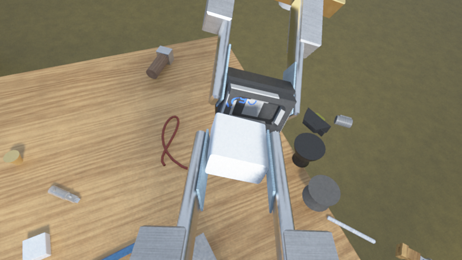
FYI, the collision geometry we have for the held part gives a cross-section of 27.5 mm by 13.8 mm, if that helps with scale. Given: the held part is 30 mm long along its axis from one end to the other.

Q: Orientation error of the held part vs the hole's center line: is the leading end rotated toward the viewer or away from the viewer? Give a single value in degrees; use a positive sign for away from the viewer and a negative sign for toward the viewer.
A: -1.1

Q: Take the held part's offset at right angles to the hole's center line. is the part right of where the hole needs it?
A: no

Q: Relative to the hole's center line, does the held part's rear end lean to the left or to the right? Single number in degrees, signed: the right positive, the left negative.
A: -6.8

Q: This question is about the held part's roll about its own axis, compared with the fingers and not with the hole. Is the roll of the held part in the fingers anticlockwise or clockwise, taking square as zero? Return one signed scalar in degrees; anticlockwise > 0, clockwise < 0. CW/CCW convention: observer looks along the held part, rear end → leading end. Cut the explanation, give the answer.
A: -17.3

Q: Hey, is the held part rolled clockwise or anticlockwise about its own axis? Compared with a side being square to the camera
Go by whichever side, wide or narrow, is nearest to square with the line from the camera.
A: clockwise

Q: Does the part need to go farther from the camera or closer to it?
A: Farther from the camera, by 5.6 mm.

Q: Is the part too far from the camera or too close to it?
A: Too close to the camera, by 5.6 mm.
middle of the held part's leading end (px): [237, 127]
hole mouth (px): [256, 113]
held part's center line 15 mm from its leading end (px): [237, 147]
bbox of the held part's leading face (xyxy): [210, 111, 266, 141]
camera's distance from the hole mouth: 14.9 cm
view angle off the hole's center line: 37.6 degrees
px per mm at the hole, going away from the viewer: 1.3

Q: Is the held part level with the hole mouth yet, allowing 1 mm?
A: no
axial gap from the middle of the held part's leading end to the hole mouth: 15.6 mm
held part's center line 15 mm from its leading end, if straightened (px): [240, 146]
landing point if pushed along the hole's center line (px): [235, 110]
